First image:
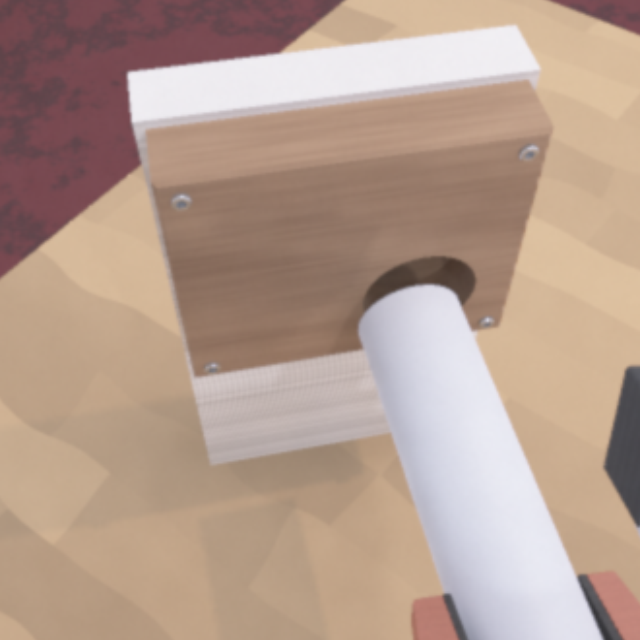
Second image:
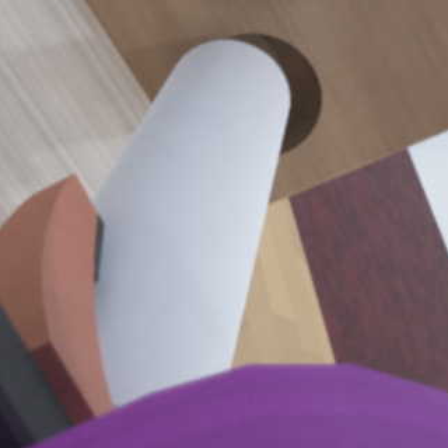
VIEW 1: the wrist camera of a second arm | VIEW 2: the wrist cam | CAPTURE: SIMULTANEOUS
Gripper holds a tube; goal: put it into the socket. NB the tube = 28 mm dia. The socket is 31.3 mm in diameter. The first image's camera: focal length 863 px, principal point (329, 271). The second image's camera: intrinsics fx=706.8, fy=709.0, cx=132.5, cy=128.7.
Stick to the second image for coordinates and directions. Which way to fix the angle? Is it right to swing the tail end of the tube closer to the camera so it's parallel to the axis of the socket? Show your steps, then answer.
If it were straight, the tube would be seen about 24° from end-on
It's seen about 26° from end-on
Its tail end leans 26 - 24 = 2° farther from the camera, so its tip points closer to the camera
Answer: Yes

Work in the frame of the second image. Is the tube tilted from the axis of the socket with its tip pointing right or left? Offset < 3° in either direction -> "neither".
neither
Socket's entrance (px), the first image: (419, 294)
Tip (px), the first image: (408, 318)
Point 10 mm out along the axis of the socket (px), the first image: (429, 324)
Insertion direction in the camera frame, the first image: [-0.20, -0.76, 0.61]
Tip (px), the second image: (227, 97)
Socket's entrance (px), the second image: (253, 98)
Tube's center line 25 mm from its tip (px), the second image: (206, 149)
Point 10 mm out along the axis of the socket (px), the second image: (246, 114)
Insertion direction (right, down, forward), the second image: [0.30, -0.40, 0.87]
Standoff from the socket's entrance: 4.6 mm
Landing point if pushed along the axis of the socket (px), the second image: (231, 90)
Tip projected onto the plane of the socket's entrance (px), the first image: (404, 304)

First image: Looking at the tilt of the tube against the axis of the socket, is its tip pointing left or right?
Left

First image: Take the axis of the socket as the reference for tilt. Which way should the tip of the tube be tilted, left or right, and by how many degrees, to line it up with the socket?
Right, 2 degrees
